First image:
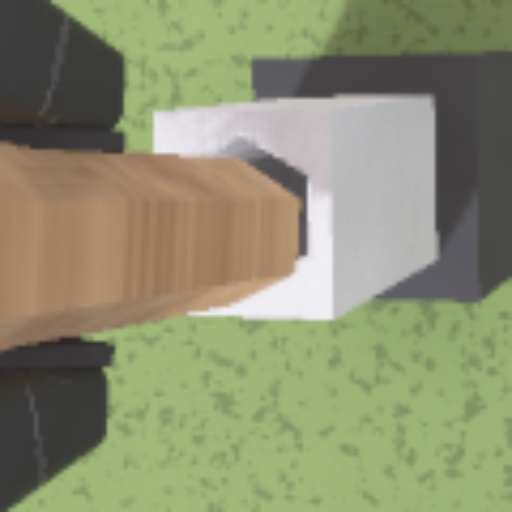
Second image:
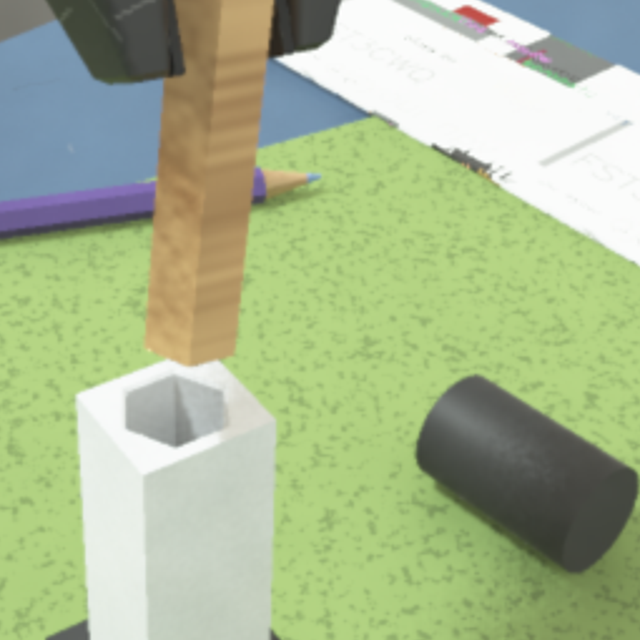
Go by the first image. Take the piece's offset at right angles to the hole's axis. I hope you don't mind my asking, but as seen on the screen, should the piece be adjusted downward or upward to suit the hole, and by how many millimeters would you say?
Upward, 1.2 mm
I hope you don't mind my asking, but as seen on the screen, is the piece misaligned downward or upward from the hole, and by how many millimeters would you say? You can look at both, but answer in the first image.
Downward, 1.2 mm
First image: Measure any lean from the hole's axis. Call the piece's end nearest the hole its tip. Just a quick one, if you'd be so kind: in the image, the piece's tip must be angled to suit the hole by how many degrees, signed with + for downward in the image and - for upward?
-4°
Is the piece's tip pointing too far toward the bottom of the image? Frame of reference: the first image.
Yes
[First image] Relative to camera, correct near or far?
Far
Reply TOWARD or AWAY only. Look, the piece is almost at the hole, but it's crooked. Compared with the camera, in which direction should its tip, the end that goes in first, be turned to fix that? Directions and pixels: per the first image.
TOWARD
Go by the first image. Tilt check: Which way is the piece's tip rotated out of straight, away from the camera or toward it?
The tip is rotated 2° away from the camera.
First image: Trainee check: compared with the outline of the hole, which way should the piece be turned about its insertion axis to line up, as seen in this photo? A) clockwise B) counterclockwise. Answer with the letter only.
B
